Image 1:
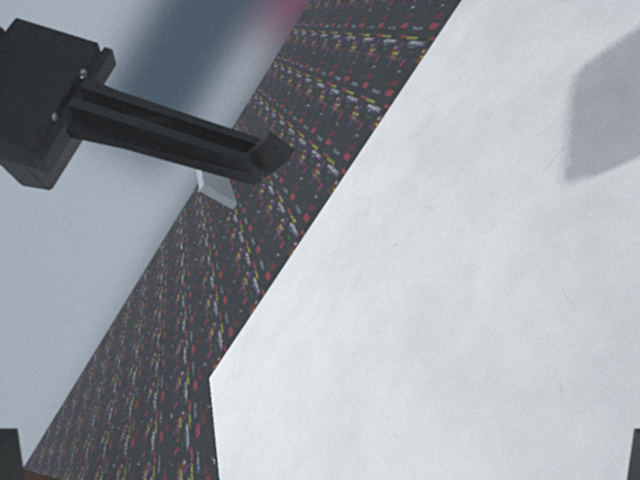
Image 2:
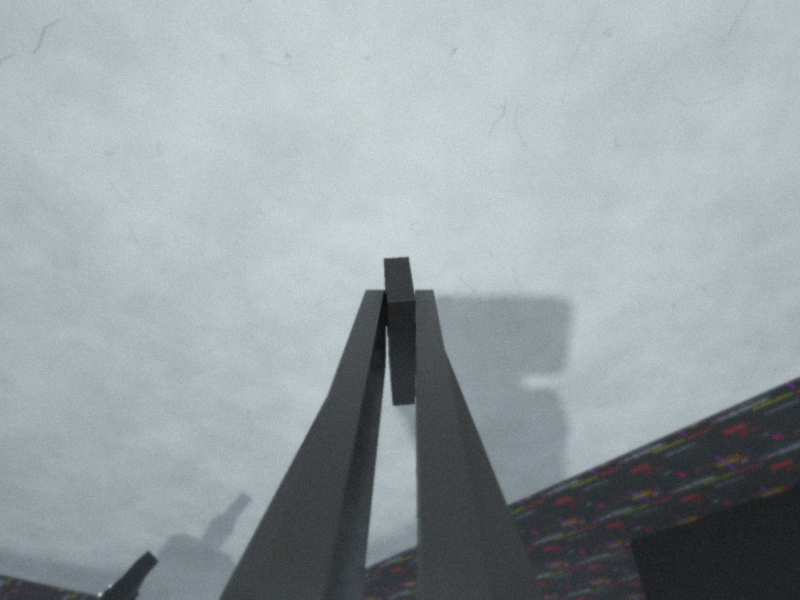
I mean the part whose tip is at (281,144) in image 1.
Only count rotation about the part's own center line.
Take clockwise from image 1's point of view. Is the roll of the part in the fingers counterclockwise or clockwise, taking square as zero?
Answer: clockwise

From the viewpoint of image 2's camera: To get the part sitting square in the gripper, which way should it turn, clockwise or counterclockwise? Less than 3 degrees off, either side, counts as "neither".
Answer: clockwise
